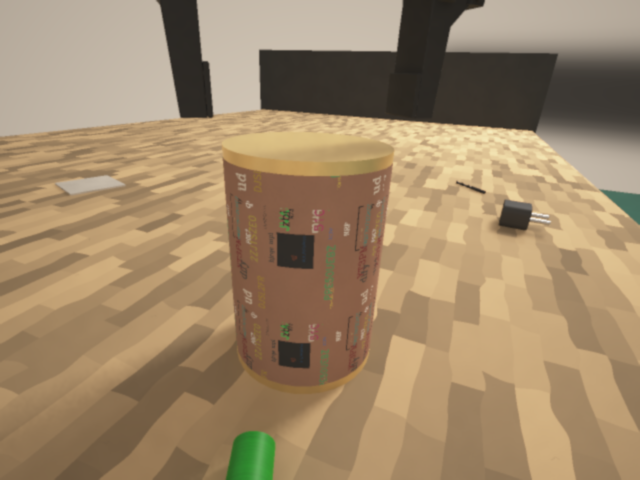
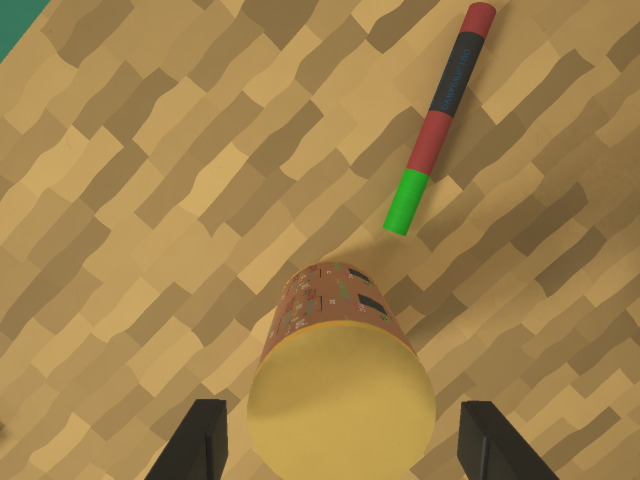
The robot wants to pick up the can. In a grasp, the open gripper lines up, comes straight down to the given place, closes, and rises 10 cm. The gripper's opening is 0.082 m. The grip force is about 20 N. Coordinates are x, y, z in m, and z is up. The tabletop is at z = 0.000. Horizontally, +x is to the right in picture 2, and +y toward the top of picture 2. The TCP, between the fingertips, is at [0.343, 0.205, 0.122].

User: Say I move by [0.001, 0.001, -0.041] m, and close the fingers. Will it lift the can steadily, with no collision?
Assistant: Yes.

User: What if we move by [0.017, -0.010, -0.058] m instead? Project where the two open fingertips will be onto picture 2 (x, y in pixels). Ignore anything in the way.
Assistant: [289, 366] and [445, 367]

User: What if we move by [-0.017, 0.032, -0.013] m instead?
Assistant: [188, 328] and [406, 330]

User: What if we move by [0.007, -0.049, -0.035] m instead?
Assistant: [264, 467] and [436, 468]

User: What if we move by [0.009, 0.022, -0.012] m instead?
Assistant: [256, 353] and [473, 355]
